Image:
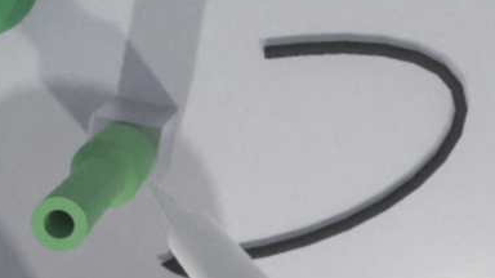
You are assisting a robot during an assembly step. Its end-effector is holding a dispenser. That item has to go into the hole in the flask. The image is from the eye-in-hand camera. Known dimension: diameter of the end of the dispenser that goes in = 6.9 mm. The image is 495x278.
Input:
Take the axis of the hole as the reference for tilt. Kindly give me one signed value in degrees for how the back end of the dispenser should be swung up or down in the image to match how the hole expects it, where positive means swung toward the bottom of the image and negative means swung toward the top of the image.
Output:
-2°
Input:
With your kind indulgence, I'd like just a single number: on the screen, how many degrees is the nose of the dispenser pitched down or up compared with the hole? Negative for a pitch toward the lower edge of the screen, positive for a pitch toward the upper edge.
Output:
+2°
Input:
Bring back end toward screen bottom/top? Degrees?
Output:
Toward screen top, 2°
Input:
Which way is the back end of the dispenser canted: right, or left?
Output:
It's canted right.
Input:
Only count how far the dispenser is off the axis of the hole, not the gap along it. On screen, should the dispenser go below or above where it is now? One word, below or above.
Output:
below
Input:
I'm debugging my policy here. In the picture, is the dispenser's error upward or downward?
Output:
Upward
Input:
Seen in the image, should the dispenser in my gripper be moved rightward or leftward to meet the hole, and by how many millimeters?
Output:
Leftward, 25 mm
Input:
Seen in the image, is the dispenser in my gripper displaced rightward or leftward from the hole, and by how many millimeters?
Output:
Rightward, 25 mm
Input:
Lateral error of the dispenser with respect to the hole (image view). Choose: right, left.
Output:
Right
